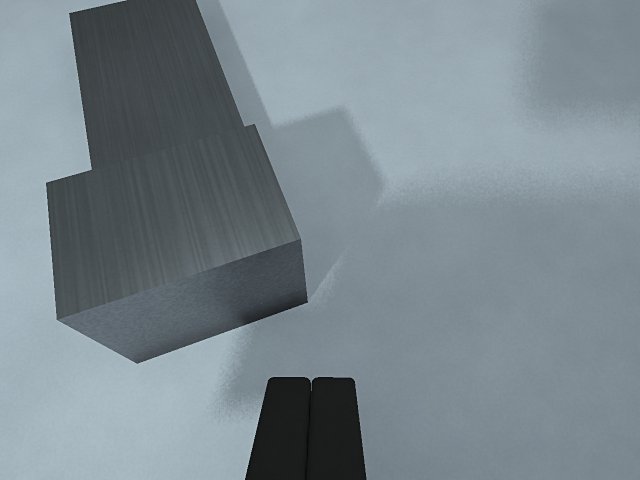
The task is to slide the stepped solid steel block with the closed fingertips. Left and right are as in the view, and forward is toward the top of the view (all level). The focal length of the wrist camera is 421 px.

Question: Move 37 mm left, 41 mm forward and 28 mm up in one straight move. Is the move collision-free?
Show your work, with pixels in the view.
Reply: Path of the gripper's tip: [311, 396] to [153, 196]
Height above the table: 14 mm to 43 mm
After 26 mm, a finger hits the stepped solid steel block at [202, 293].
Answer: No.

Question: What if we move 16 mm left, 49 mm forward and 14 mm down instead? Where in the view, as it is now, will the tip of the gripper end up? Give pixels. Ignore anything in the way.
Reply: [266, 247]

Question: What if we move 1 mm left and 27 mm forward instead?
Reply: [308, 295]
